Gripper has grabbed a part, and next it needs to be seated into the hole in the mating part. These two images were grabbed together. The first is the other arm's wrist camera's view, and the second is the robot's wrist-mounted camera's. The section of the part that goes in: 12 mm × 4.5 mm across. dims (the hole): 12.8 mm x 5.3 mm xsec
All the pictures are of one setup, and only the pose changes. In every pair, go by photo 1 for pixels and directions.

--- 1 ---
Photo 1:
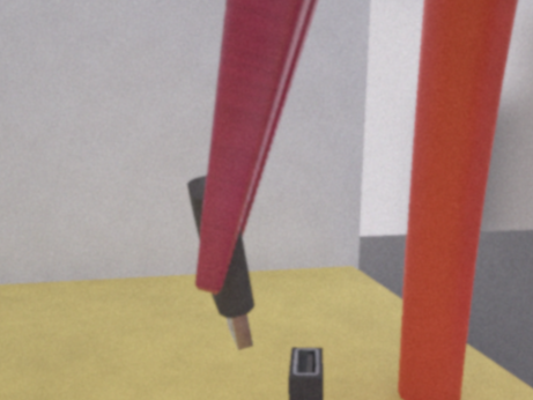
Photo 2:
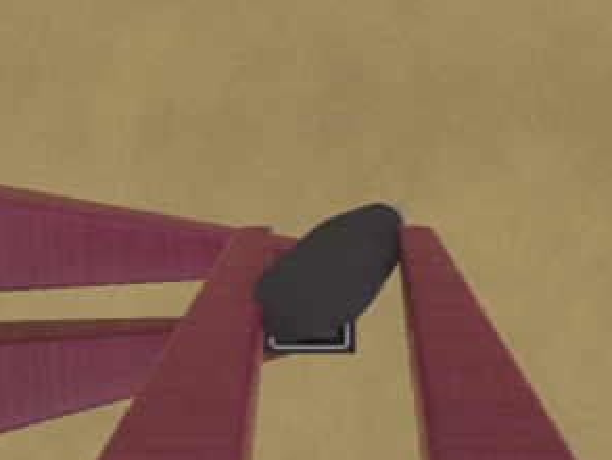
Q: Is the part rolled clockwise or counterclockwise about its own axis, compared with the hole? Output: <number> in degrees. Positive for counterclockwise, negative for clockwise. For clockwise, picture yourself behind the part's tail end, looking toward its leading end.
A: +21.2

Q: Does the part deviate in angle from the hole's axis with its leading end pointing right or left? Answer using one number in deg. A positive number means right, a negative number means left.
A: +6.3

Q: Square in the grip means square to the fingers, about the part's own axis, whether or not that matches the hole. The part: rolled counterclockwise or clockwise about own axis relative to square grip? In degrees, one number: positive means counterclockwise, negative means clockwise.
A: +20.7

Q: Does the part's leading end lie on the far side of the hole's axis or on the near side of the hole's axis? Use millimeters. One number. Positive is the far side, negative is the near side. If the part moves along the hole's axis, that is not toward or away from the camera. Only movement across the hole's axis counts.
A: +12.8

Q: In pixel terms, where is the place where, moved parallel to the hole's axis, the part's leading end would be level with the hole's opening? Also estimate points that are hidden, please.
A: (240, 341)

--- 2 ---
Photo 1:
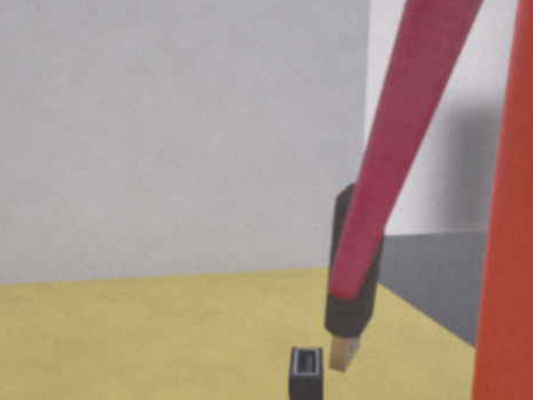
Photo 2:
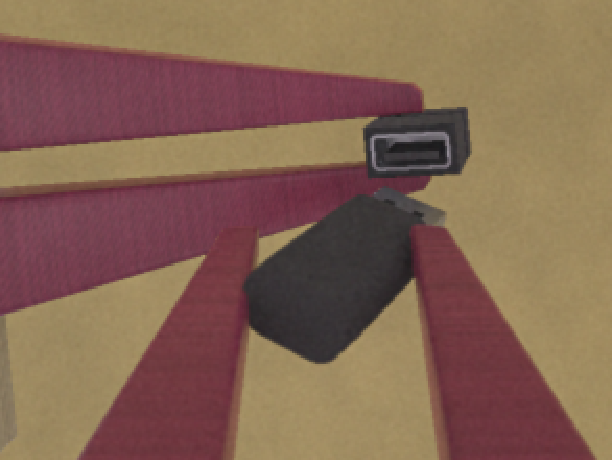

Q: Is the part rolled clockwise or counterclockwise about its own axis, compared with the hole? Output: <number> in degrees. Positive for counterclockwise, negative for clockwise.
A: -22.2

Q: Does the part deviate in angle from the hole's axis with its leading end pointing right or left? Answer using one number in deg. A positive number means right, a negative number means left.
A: -3.5

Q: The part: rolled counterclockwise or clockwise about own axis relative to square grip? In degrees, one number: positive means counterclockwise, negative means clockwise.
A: -15.6

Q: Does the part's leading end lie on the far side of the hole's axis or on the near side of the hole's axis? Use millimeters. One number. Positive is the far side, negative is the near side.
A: -0.2

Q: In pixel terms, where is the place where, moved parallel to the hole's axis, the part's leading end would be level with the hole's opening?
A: (344, 362)

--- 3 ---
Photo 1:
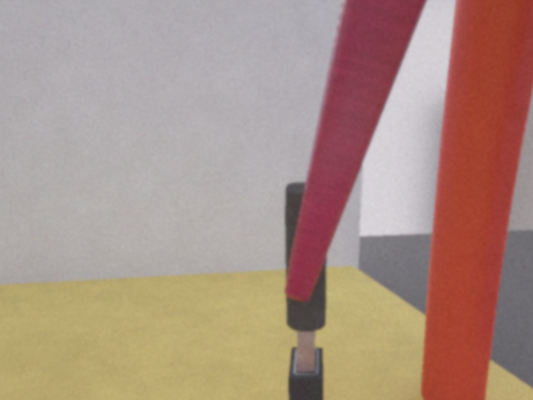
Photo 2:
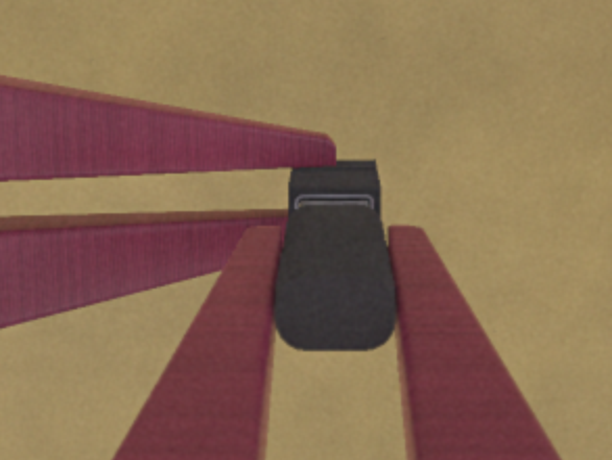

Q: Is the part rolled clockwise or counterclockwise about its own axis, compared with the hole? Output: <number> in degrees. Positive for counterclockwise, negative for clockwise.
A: 0.0

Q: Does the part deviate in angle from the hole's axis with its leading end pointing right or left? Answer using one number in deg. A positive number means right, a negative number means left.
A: 0.0

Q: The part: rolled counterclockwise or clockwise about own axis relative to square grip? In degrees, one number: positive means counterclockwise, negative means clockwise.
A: 0.0

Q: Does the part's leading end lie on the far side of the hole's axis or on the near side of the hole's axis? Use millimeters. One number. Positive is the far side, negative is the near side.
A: 0.0

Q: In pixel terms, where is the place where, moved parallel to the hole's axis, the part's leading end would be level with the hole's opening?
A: (306, 361)

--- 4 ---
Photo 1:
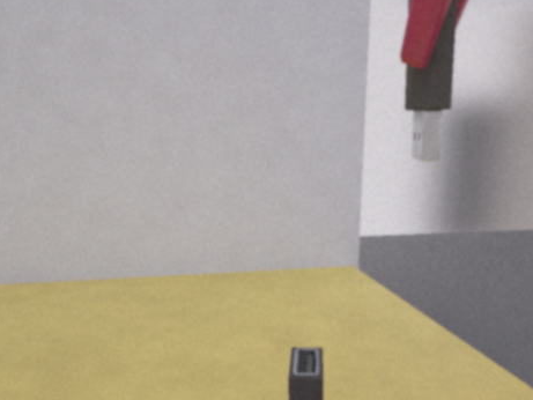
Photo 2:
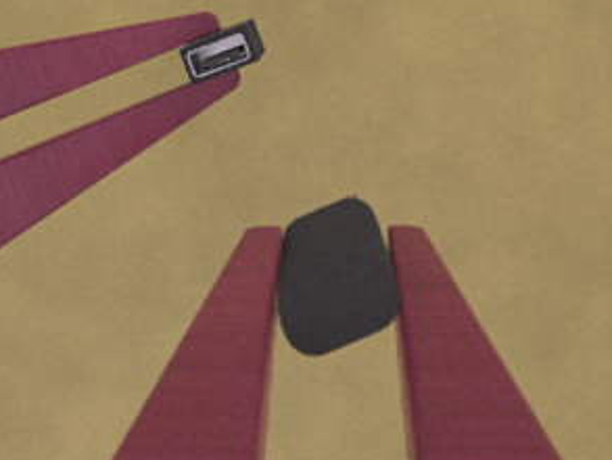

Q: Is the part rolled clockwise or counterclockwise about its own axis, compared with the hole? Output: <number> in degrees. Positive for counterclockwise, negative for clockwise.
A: +2.0

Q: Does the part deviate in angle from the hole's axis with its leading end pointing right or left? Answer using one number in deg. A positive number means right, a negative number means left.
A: +1.4

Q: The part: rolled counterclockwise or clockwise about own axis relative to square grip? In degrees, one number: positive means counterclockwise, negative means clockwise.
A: +22.4

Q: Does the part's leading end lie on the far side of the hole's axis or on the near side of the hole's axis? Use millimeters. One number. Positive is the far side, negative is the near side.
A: +18.6

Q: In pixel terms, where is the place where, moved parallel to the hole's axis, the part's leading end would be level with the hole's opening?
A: (411, 335)

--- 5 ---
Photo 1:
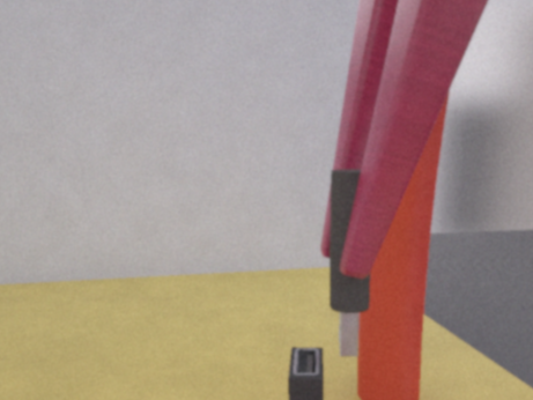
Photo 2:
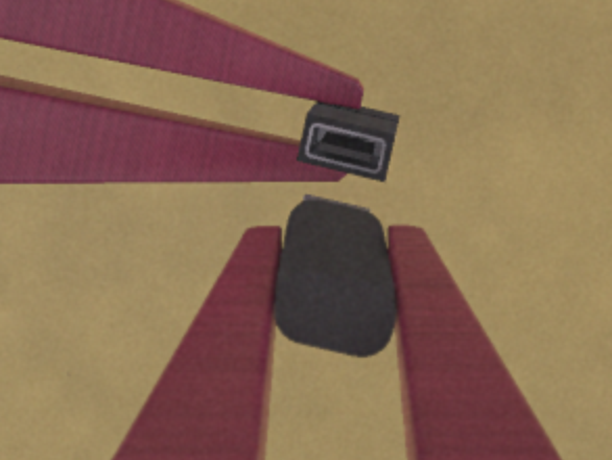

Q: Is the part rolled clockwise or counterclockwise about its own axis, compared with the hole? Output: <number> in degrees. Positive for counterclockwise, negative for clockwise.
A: -0.5

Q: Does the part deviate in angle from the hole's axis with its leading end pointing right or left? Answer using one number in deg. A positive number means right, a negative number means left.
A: +0.3

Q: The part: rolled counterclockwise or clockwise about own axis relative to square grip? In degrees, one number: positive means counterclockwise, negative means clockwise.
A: -13.2

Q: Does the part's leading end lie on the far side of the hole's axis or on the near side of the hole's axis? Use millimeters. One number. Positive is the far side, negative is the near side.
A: +1.0

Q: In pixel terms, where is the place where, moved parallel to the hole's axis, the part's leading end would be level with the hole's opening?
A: (347, 360)
